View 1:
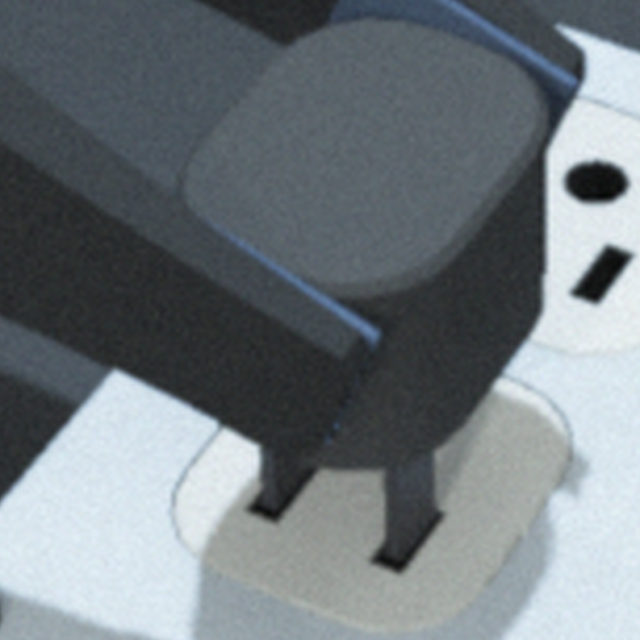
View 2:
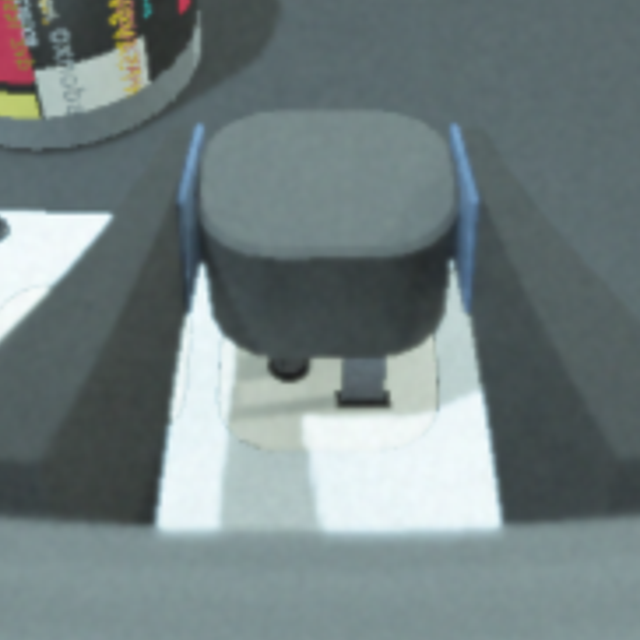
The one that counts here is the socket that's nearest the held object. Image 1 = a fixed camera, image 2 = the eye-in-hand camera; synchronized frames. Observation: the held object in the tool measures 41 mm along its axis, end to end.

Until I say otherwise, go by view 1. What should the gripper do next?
It's lined up and straight, so slide it straight in.
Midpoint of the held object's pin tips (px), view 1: (378, 474)
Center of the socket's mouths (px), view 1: (374, 474)
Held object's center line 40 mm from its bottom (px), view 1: (363, 152)
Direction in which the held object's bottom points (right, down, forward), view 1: [-0.04, 0.70, 0.72]
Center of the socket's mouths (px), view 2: (328, 364)
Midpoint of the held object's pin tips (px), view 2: (328, 362)
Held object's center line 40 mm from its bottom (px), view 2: (327, 179)
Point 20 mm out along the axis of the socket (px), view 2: (327, 282)
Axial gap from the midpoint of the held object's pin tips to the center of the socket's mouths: 0 mm
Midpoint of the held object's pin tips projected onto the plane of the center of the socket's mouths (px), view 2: (328, 362)
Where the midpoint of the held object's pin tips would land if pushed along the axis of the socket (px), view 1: (378, 476)
